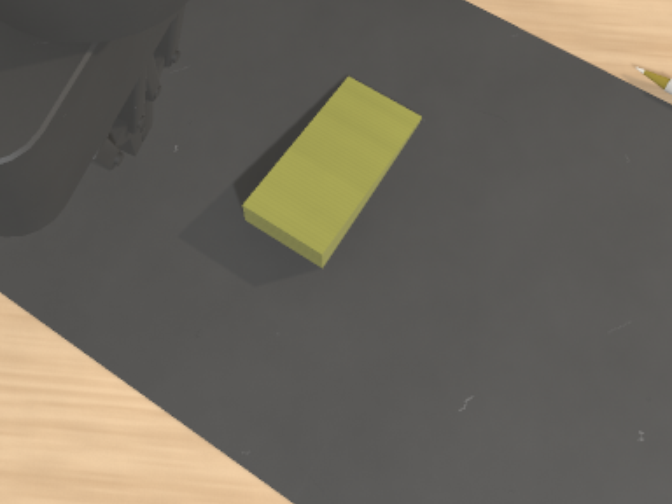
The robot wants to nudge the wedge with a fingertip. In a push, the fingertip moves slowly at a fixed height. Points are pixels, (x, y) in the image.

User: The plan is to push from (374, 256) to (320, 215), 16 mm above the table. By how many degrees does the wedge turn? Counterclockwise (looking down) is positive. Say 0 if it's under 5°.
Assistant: -19
